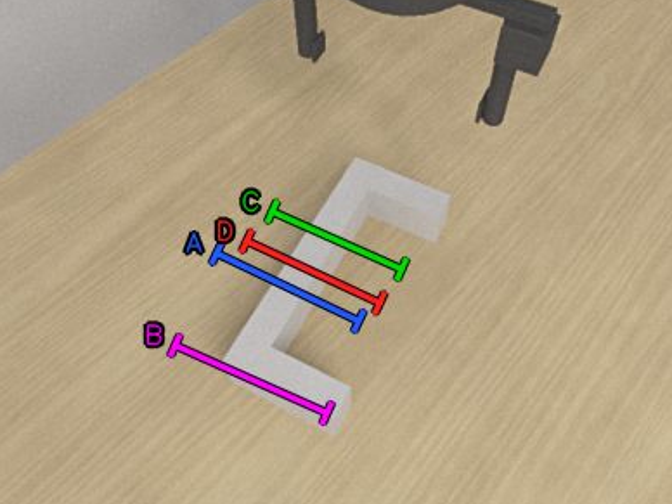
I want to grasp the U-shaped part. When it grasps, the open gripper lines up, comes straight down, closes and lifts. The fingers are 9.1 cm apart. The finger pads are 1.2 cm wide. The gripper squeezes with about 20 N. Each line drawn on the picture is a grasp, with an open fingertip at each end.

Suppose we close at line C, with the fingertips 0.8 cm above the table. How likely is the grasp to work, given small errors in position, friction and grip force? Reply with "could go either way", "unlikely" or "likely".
likely
